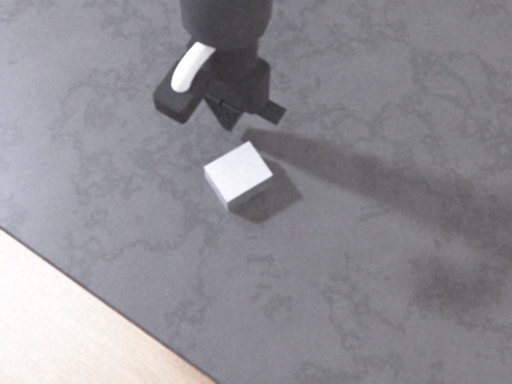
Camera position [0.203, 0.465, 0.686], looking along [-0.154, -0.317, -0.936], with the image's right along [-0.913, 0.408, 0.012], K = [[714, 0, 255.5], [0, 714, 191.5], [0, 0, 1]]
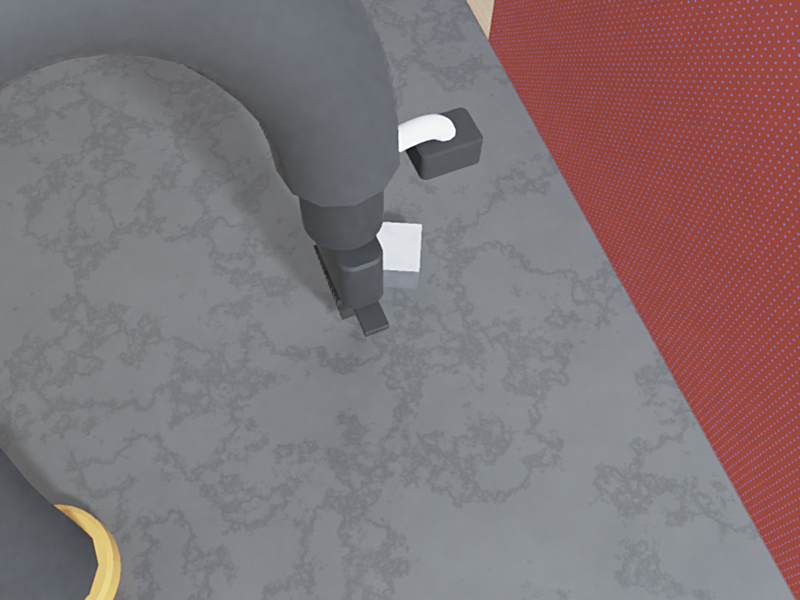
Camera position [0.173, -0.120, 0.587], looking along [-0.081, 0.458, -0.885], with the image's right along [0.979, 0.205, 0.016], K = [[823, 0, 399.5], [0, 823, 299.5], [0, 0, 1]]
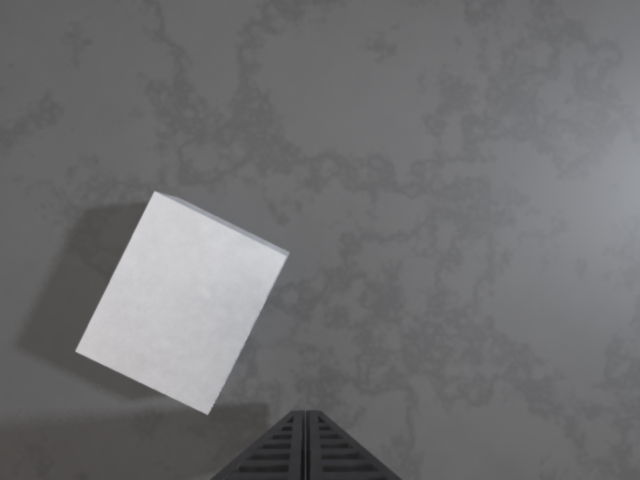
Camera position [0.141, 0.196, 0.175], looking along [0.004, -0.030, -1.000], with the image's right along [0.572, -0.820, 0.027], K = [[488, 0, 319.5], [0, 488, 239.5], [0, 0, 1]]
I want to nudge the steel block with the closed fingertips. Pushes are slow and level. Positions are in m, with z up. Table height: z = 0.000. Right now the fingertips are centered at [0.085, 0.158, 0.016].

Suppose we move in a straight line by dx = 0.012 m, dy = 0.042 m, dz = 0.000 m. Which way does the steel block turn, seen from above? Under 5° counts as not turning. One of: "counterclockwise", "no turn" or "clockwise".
no turn
